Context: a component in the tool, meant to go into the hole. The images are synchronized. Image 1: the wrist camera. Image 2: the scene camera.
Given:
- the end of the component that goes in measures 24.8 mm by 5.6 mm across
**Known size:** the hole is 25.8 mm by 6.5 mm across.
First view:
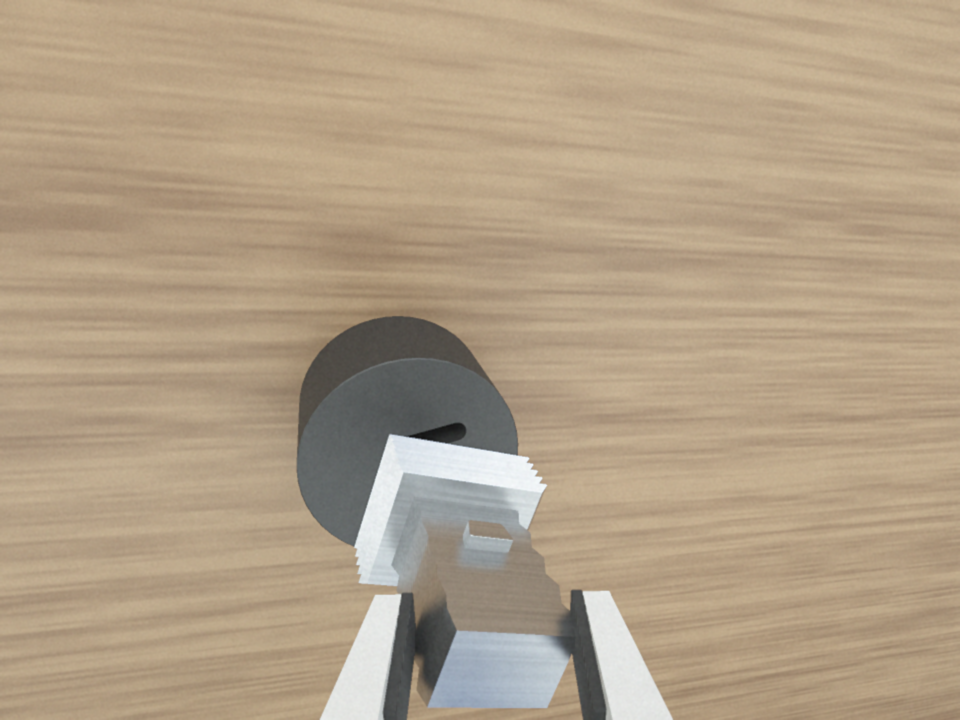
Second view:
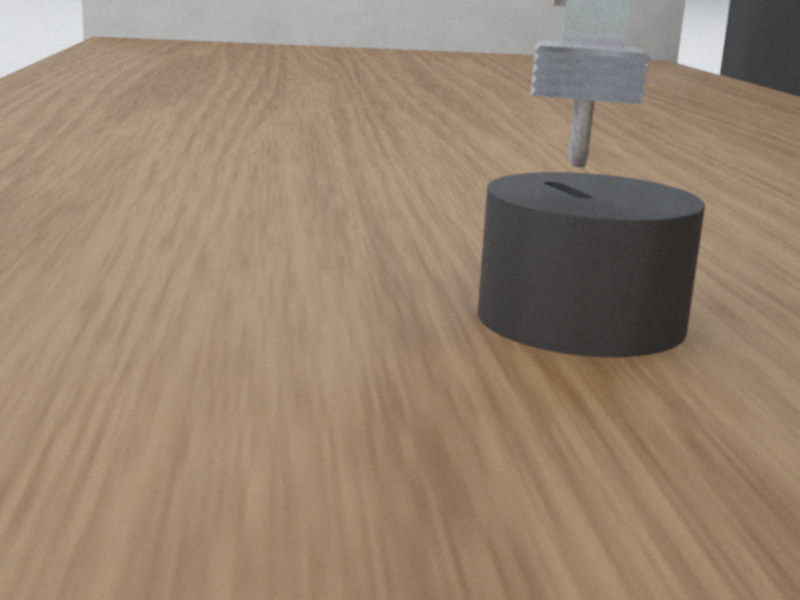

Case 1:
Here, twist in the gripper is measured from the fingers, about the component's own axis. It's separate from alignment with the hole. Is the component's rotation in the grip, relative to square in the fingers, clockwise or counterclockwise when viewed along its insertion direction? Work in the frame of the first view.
Clockwise

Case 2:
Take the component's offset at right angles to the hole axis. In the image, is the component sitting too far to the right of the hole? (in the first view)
No

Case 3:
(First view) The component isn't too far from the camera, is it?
Yes, it is.

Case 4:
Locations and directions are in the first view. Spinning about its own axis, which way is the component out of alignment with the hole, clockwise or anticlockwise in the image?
It's out clockwise.

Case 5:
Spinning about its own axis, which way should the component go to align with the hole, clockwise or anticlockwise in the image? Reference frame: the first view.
It should go anticlockwise.

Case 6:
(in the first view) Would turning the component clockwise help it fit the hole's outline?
No.
